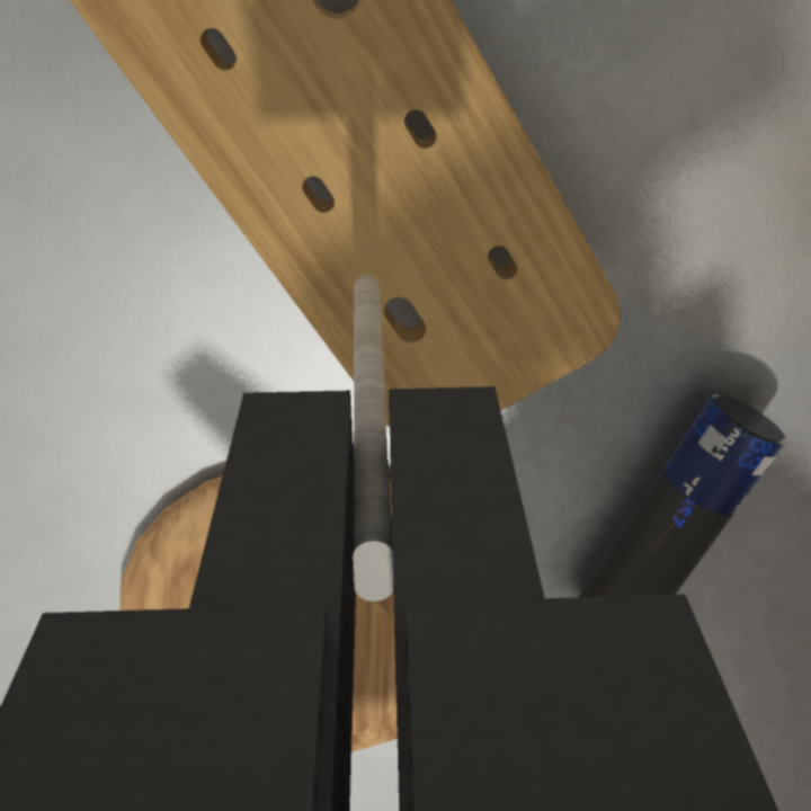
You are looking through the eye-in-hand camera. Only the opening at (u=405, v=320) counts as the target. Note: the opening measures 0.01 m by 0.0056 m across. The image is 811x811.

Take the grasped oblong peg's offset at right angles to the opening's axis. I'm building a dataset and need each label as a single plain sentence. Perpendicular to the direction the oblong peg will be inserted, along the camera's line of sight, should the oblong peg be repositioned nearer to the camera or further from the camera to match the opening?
It should be repositioned further from the camera.
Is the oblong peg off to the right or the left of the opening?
It's off to the left.
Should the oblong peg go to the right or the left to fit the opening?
It should go to the right.
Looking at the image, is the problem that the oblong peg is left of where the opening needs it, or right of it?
It's left of it.
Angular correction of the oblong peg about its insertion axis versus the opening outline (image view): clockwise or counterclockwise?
counterclockwise
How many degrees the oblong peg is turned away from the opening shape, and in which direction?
31.4° clockwise
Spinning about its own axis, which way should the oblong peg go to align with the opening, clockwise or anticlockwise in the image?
It should go anticlockwise.
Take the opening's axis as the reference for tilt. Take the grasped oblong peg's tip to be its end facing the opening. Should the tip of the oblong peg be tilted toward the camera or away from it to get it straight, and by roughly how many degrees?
Away from the camera, 2.9°
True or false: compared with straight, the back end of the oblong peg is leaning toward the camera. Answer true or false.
false
